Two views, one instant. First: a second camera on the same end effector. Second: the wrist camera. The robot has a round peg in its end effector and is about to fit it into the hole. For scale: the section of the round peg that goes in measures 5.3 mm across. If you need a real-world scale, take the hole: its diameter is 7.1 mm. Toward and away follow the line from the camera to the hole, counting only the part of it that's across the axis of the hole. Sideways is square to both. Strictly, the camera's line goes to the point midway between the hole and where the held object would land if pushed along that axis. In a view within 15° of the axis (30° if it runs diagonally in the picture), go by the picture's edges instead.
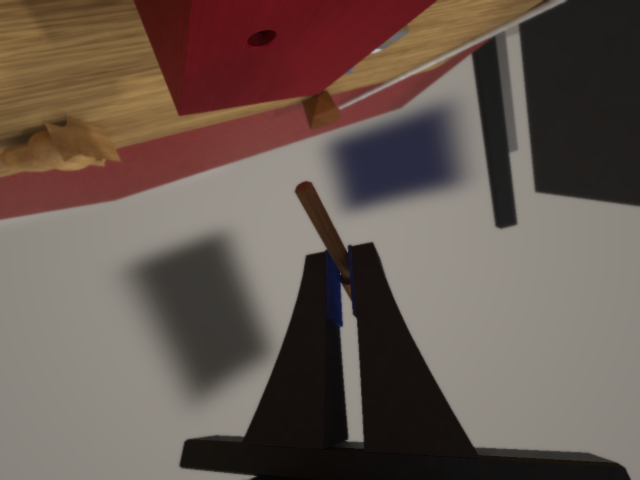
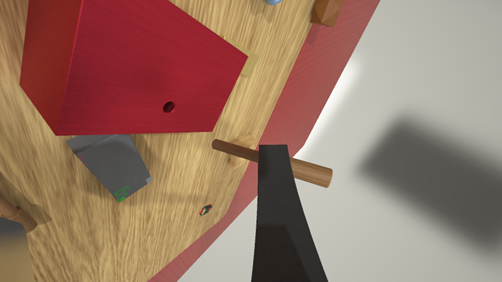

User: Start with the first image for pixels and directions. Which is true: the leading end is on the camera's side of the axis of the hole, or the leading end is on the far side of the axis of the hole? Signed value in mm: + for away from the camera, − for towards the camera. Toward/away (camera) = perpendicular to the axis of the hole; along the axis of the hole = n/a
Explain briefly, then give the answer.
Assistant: The first image: leading end at [301, 184], hole at [262, 40]
The second image: leading end at [213, 143], hole at [169, 107]
Let g be the gap along the axis, d the offset away from the first image's camera, and s the offset to the right in the first image
s ≈ -1.0 mm
In the first image it looks 32.4 mm out along the axis: 0.91 g + 0.4 d = 32.4
In the second image it looks 0.0 mm across the axis (down is positive): -0.81 d - 0.59 s = 0.0
Solving: g = 35.3 mm, d = 0.7 mm
Answer: 0.7

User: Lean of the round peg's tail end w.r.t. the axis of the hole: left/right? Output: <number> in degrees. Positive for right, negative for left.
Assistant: 11

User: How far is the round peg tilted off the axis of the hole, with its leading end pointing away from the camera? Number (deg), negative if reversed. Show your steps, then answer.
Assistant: If it were straight, the round peg would be seen about 92° from end-on
It's seen about 109° from end-on
Its tail end leans 109 - 92 = 17° away from the camera, so its leading end points towards the camera
Answer: -17
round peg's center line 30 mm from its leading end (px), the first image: [343, 262]
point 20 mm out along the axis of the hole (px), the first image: [288, 126]
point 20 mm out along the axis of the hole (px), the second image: [192, 126]
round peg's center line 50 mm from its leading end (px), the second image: [316, 174]
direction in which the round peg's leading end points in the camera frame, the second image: [-0.93, -0.26, 0.27]
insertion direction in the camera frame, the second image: [-0.75, -0.55, 0.36]
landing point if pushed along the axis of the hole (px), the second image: [170, 108]
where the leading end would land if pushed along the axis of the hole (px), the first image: [258, 43]
